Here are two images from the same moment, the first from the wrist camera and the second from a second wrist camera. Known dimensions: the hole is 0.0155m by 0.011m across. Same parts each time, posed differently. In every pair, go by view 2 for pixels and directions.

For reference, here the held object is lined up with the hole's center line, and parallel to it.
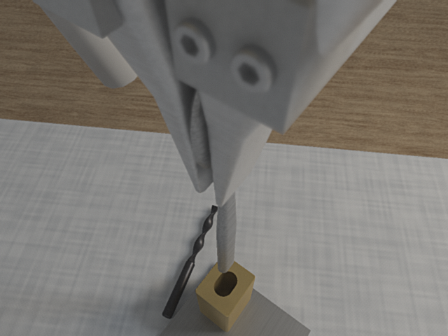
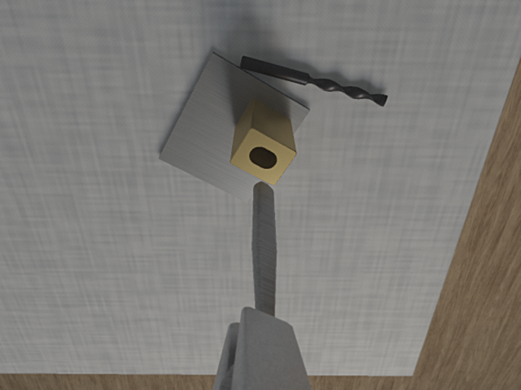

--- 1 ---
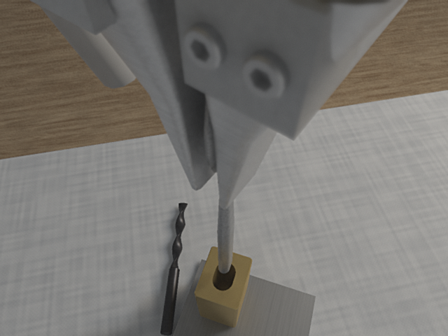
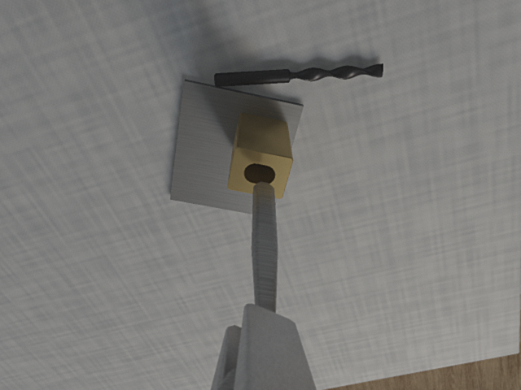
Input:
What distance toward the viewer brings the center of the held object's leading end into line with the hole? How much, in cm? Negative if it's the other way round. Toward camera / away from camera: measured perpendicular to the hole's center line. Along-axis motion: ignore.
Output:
0.05
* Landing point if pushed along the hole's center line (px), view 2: (263, 175)
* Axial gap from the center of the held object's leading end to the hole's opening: 0.97 cm
